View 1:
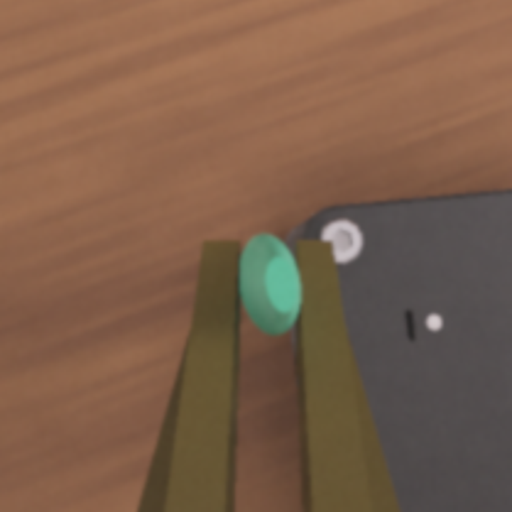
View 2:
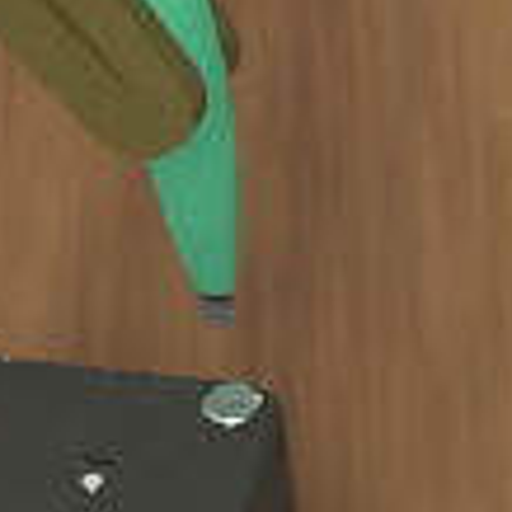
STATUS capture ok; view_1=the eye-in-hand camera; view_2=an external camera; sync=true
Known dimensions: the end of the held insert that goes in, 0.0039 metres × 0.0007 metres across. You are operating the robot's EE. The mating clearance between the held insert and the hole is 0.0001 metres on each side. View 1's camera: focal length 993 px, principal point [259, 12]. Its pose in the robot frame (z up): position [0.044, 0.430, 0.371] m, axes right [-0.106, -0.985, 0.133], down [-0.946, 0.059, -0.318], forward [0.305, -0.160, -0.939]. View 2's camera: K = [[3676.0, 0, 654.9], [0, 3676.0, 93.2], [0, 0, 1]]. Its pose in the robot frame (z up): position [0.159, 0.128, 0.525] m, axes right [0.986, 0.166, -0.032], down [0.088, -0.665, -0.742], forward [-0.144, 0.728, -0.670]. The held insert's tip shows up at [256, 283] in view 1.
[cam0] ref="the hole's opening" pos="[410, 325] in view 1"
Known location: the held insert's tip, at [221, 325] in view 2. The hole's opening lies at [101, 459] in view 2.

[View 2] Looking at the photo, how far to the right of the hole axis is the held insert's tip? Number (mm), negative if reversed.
16

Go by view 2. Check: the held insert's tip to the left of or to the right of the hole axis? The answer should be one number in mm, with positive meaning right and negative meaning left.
16

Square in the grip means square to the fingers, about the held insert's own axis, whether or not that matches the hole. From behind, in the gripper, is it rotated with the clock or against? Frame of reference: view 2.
against

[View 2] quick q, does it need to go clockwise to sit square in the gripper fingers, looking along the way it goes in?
yes

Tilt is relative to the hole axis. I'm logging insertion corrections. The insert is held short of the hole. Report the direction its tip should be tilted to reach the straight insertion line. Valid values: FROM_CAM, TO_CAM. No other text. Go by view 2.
FROM_CAM

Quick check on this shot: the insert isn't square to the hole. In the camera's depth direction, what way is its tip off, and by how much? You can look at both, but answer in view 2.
Toward the camera, 6.4°

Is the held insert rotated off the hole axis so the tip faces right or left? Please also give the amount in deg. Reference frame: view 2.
0.4° right

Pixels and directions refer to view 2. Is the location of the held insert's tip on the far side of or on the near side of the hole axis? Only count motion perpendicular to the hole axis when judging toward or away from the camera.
Far side

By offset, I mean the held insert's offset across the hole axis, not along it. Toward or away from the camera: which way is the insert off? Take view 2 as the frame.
Away from the camera

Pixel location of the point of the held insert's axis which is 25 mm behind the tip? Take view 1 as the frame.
[264, 283]

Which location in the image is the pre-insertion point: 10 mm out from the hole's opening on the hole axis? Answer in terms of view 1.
[430, 323]

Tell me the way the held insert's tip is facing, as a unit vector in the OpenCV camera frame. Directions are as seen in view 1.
[-0.04, 0.26, 0.96]

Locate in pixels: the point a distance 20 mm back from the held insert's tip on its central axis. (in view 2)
[197, 186]

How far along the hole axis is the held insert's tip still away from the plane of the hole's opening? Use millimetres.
0 mm

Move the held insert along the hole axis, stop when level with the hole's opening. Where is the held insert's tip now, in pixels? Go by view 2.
[221, 326]

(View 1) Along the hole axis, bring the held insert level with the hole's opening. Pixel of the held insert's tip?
[256, 283]

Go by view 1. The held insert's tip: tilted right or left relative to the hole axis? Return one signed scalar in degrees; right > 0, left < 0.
5.4
